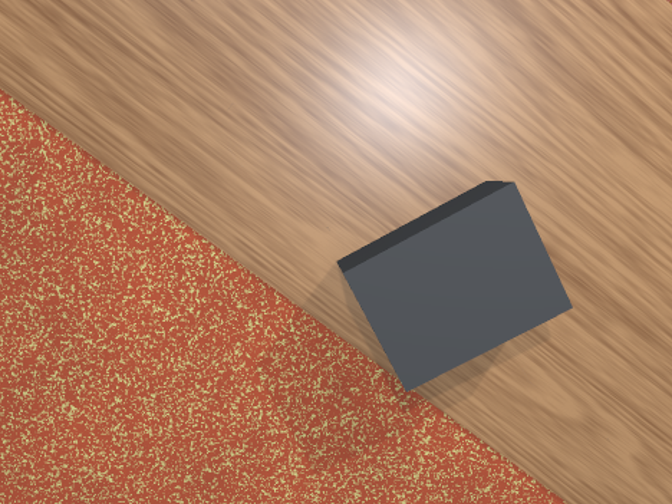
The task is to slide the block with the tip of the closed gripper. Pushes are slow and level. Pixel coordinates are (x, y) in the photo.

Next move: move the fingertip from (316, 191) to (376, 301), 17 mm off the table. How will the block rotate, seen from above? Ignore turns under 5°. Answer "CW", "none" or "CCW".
CCW
